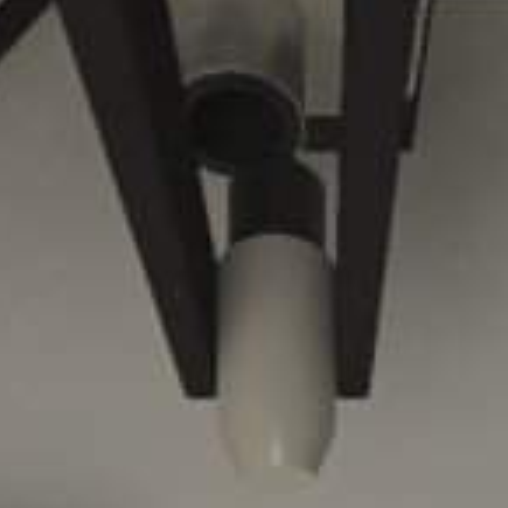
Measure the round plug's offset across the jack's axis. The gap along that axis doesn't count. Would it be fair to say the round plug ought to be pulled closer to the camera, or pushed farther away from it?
pushed

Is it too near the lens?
Yes

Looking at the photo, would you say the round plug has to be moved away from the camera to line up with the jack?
Yes

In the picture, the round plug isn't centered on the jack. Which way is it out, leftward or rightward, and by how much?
Rightward, 6.2 mm

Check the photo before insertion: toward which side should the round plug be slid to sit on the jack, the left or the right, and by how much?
The left, 6.2 mm

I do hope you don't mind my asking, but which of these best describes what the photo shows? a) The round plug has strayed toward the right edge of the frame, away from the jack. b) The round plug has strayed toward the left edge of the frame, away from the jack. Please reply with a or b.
a
